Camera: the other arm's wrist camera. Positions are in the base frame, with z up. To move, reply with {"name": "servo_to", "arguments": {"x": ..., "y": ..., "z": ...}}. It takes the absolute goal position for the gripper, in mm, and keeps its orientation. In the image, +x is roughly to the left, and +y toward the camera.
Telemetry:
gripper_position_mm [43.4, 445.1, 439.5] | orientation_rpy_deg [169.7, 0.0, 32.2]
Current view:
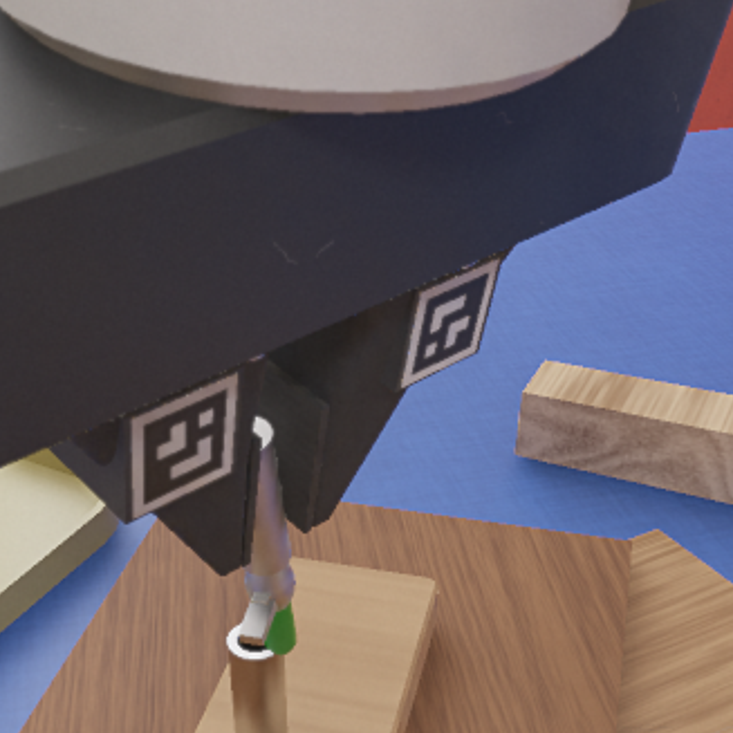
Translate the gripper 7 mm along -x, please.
{"name": "servo_to", "arguments": {"x": 36.4, "y": 445.1, "z": 439.5}}
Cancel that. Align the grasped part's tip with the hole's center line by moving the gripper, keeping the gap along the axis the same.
{"name": "servo_to", "arguments": {"x": 47.7, "y": 442.1, "z": 439.5}}
